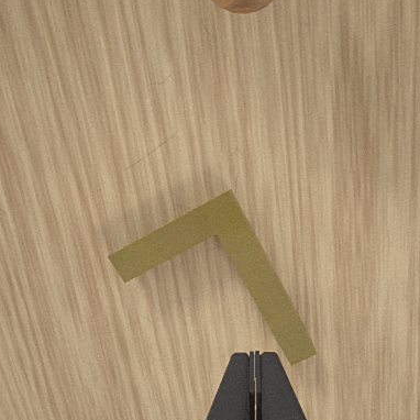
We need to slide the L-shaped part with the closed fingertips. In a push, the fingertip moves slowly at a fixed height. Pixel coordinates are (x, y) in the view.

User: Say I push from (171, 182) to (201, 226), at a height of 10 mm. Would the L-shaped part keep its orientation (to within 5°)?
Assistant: Yes
